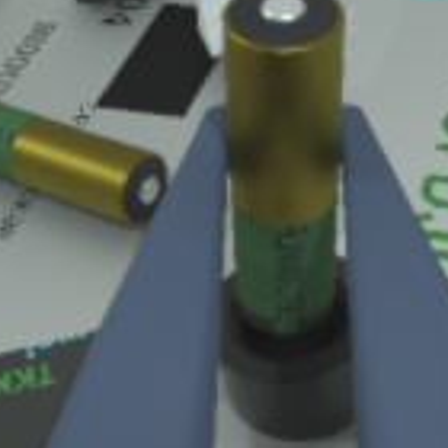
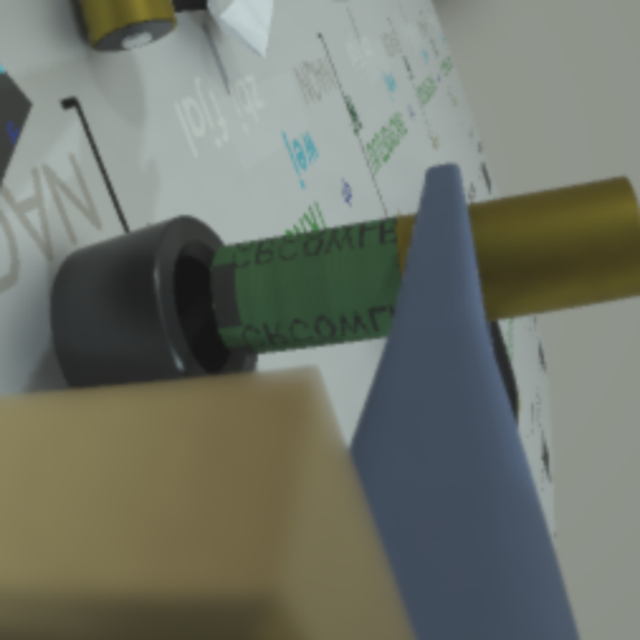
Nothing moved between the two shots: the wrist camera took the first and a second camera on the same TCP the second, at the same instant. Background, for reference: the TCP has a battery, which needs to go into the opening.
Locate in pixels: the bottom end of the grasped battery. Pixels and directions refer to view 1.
(285, 297)
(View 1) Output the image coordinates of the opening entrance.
(290, 311)
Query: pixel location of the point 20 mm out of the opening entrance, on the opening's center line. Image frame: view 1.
(273, 241)
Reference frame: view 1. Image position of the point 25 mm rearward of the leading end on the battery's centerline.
(284, 204)
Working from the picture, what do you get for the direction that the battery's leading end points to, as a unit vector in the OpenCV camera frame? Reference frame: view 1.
[0.02, 0.83, 0.56]
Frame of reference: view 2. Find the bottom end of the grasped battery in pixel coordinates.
(230, 301)
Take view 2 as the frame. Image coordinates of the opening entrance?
(212, 311)
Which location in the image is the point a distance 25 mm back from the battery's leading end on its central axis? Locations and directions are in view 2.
(381, 278)
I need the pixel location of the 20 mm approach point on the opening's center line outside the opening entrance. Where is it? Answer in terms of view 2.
(324, 280)
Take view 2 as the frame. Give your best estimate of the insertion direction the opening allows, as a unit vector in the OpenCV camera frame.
[-0.89, 0.29, 0.34]
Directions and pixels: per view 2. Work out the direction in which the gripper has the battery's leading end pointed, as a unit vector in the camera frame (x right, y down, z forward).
[-0.95, 0.17, 0.28]
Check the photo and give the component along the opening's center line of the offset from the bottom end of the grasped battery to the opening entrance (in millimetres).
3.4
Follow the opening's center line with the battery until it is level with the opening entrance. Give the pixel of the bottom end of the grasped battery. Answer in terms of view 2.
(212, 306)
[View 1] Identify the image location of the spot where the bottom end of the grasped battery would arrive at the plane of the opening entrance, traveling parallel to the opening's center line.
(288, 308)
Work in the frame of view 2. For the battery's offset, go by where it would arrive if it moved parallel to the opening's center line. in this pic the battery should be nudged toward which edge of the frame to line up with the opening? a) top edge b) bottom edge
b
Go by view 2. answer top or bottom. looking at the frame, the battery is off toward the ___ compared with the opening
top
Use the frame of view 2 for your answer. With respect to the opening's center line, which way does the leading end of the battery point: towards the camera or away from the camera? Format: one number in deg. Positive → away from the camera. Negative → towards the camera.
-5
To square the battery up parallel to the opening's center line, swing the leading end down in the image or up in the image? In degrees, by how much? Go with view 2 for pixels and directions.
7° down
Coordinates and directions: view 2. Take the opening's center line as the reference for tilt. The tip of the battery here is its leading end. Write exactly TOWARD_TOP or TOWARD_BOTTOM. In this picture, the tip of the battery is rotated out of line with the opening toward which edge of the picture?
TOWARD_TOP
